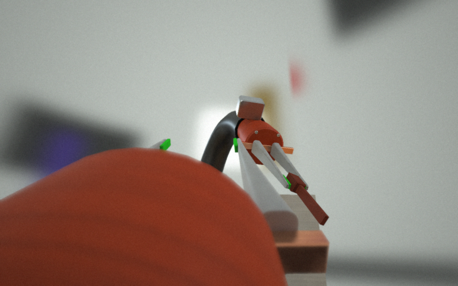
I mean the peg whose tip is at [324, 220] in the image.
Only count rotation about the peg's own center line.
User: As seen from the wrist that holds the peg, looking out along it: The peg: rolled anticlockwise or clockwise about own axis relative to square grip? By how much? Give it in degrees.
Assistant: anticlockwise, 16°
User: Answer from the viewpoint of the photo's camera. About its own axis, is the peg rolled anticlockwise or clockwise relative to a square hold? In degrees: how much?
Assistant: clockwise, 16°
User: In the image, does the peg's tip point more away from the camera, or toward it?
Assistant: toward
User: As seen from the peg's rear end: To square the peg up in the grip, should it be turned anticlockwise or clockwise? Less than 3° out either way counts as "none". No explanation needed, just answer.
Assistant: clockwise
